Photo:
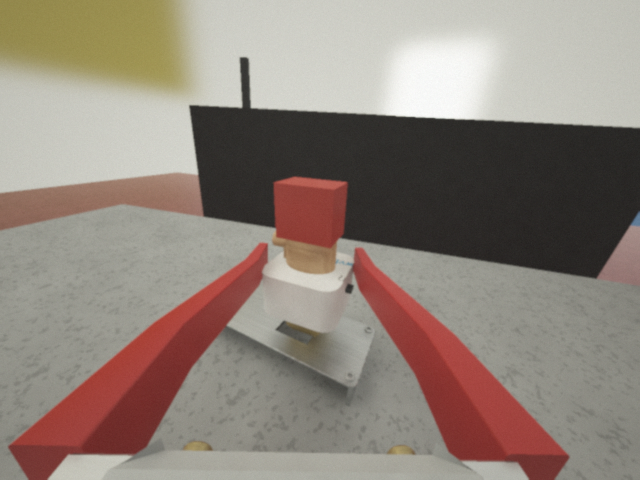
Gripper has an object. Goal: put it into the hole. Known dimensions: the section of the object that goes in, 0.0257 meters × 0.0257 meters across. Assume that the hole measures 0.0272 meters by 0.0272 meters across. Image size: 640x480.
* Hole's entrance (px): (300, 325)
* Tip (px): (309, 324)
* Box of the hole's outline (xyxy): [275, 309, 322, 344]
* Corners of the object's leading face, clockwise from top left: (303, 313), (324, 320), (315, 337), (292, 329)
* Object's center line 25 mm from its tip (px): (309, 298)
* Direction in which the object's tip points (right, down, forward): [-0.04, 0.91, 0.40]
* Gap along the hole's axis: 2.0 mm
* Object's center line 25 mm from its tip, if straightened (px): (310, 298)
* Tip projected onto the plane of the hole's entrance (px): (308, 326)
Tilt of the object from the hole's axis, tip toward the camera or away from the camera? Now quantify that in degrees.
1° away
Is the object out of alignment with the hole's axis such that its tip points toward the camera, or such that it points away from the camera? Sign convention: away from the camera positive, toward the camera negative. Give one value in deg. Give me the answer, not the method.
1
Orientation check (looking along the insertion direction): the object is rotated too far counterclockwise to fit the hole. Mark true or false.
True
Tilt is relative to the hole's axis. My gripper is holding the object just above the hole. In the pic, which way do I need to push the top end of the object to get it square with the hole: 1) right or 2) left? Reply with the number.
1
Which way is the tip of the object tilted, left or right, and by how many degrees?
Right, 2 degrees
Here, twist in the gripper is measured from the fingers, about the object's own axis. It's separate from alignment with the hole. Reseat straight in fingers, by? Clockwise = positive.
-23°
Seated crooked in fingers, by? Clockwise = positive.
+23°
